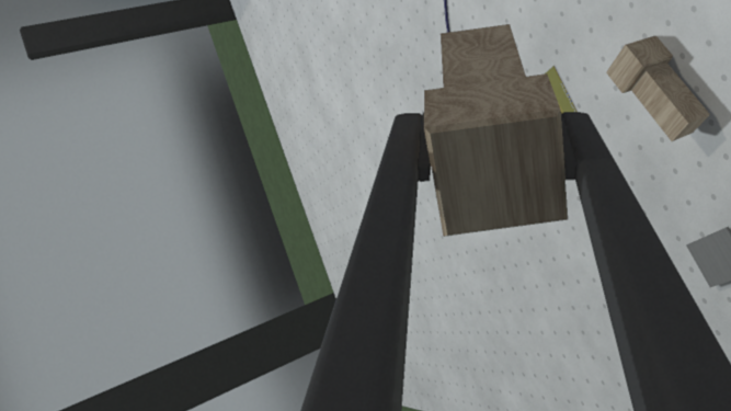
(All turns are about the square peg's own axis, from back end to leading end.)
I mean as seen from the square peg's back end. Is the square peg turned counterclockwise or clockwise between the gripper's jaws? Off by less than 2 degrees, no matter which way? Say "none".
Counterclockwise
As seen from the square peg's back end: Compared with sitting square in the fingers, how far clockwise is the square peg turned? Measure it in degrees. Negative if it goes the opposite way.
-7
